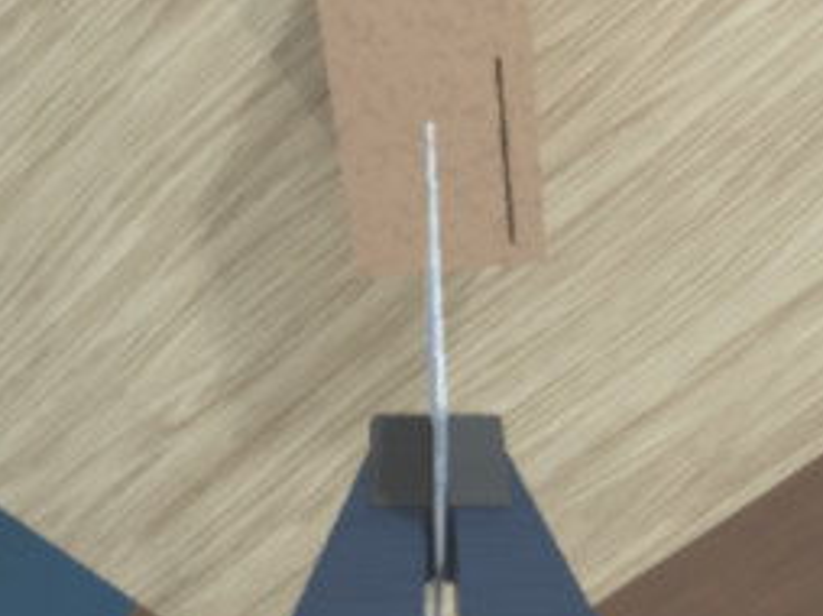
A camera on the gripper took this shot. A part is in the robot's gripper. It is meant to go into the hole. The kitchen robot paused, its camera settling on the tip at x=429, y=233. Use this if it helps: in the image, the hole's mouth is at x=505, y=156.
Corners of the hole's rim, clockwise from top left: x=495, y=63, x=500, y=62, x=514, y=243, x=509, y=243
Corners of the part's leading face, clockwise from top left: x=427, y=128, x=432, y=128, x=430, y=330, x=426, y=330
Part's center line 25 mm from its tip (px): x=431, y=302
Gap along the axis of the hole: 0.038 m
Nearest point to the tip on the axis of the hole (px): x=521, y=235
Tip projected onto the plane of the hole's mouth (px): x=426, y=155
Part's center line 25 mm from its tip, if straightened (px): x=431, y=302
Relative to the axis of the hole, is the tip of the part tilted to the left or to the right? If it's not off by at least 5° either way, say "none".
none
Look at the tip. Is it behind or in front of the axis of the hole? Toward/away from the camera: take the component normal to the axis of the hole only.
In front
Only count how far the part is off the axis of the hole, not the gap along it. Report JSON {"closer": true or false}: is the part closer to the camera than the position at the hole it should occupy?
{"closer": true}
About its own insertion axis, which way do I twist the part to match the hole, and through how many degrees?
Counterclockwise, through 6.1 degrees.
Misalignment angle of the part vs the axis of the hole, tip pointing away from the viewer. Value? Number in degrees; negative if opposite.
0.0
